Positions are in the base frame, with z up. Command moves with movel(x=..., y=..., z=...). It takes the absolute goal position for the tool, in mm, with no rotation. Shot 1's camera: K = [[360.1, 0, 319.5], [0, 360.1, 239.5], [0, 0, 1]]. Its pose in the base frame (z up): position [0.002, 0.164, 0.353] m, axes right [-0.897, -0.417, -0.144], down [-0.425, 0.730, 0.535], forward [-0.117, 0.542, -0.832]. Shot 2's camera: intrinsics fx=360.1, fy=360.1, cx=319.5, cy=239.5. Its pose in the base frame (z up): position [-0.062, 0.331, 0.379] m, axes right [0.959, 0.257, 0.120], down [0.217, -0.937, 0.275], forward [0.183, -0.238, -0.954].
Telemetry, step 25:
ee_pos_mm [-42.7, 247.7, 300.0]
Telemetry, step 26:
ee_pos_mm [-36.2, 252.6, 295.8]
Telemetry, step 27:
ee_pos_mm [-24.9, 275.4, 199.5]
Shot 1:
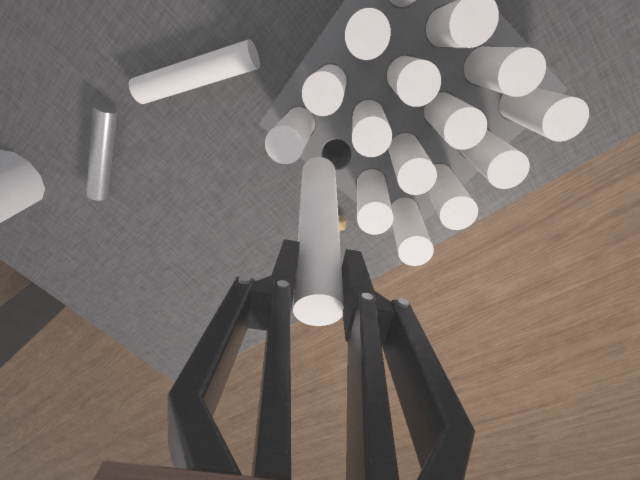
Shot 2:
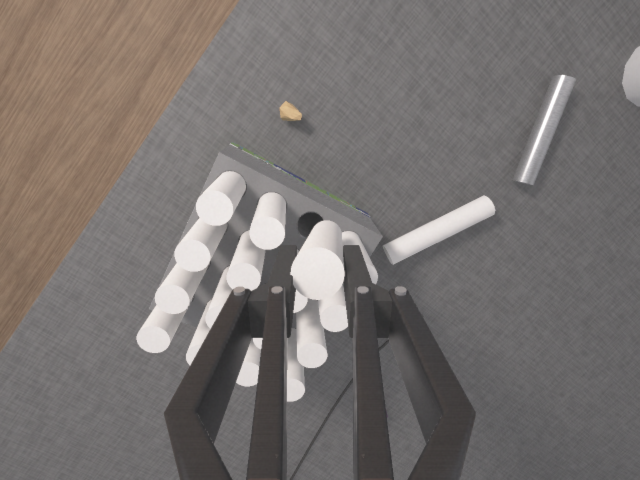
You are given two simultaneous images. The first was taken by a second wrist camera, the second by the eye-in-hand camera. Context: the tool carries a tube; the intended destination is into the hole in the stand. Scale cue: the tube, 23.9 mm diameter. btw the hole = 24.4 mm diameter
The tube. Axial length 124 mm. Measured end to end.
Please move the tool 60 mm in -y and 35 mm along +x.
movel(x=10.1, y=215.4, z=199.5)

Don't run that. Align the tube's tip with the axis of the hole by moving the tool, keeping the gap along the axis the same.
movel(x=-33.8, y=268.6, z=198.7)
